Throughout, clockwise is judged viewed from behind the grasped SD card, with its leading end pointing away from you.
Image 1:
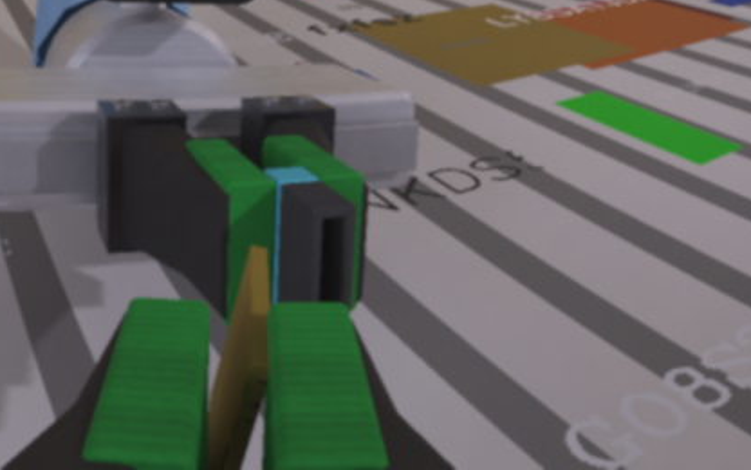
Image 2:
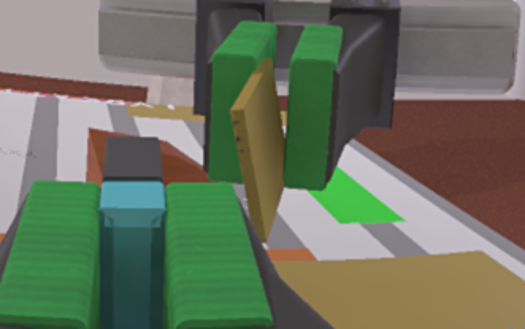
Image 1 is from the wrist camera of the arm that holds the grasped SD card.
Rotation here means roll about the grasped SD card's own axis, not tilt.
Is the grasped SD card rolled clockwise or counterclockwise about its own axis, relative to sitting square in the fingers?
clockwise
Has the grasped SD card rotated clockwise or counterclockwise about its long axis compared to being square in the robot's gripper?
clockwise
